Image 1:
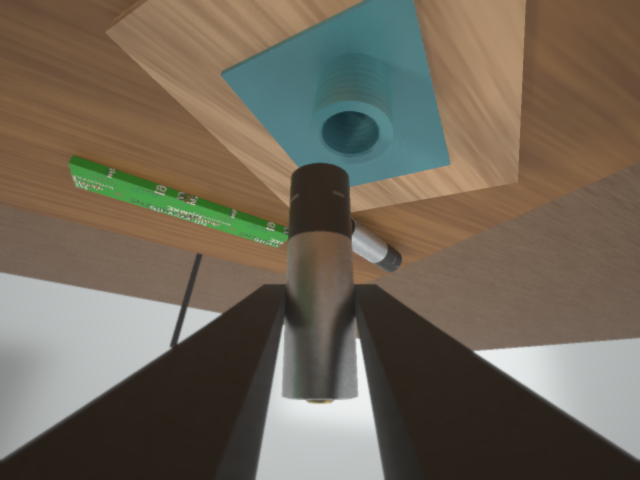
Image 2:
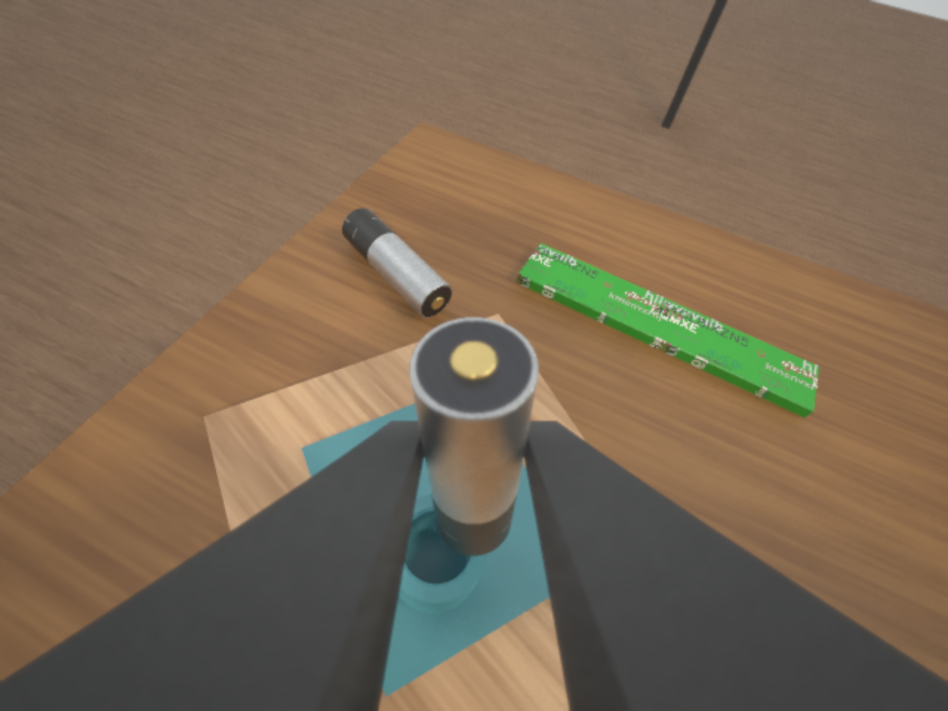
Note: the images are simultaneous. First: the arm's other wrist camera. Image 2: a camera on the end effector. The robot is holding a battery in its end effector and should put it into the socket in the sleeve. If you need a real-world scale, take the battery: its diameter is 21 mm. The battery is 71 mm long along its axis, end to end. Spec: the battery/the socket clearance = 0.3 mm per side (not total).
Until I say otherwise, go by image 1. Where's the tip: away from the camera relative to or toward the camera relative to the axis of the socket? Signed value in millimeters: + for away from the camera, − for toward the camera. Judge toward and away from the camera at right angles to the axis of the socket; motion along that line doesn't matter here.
3.6
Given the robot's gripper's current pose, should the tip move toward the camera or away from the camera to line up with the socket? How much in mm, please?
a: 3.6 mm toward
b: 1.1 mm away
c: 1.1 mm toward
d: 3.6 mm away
a
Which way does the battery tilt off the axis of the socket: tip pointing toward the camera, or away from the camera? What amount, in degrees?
toward, 4 degrees
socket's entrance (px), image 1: [349, 136]
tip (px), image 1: [319, 179]
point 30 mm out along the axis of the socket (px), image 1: [344, 204]
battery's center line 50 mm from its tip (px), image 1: [319, 322]
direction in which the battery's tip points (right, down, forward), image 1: [0.00, -0.93, 0.38]
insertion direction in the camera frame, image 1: [0.10, -0.89, 0.44]
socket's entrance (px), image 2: [437, 544]
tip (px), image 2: [474, 517]
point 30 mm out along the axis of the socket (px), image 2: [441, 516]
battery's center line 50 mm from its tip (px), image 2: [474, 425]
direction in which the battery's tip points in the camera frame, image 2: [0.00, 0.63, 0.78]
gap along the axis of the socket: 18.3 mm
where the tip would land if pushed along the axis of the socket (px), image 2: [468, 534]
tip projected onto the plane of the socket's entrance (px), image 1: [324, 140]
